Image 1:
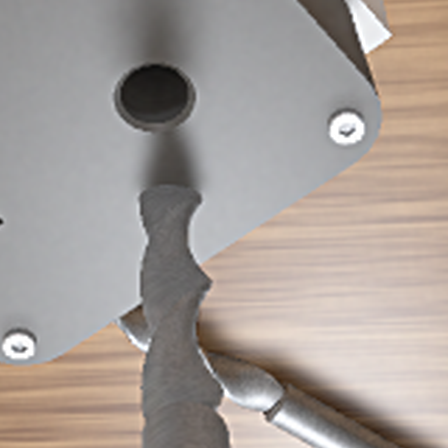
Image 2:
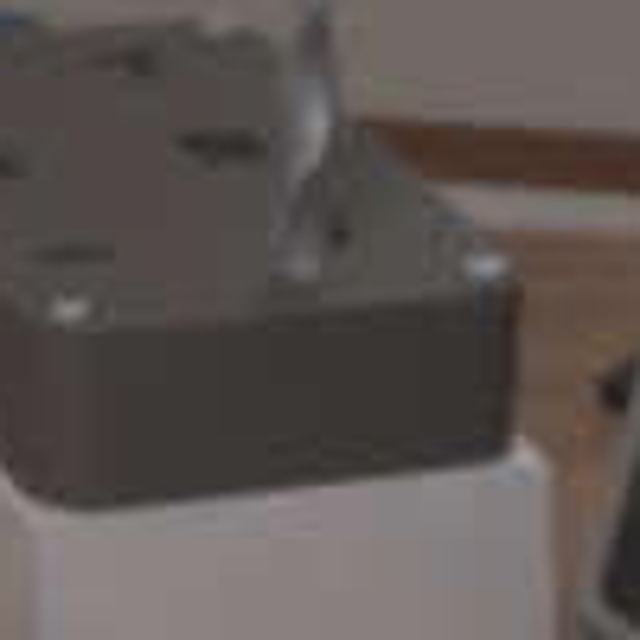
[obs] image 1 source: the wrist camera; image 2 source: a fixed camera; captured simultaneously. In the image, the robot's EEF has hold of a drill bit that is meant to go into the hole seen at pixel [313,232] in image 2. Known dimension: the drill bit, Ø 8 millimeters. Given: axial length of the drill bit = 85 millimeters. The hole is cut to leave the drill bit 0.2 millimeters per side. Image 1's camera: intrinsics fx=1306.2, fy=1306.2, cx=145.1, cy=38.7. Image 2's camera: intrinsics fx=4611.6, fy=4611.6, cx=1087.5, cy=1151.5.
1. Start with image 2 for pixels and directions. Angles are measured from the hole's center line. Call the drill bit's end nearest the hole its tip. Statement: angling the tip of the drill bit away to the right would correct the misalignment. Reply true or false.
true
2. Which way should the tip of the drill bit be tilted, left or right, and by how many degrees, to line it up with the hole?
Right, 2 degrees
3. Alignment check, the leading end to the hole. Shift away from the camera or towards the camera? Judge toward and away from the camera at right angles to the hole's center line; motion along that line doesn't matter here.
away
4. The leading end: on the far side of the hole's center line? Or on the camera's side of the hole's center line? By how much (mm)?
camera's side, 14.3 mm
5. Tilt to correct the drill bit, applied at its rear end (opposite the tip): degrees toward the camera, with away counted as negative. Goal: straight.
9°
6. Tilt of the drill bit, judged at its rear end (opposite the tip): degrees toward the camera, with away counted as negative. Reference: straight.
-9°
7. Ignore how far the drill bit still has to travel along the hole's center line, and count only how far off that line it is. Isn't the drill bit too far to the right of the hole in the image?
No
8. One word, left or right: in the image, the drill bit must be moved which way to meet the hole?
right
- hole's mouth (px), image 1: [154, 97]
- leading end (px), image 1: [171, 198]
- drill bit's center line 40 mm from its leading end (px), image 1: [182, 390]
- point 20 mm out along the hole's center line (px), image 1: [158, 197]
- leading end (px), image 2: [294, 272]
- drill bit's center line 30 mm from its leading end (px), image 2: [311, 23]
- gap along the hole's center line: 0.4 mm
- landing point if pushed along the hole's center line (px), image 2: [294, 275]
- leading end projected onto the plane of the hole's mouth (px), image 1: [170, 195]
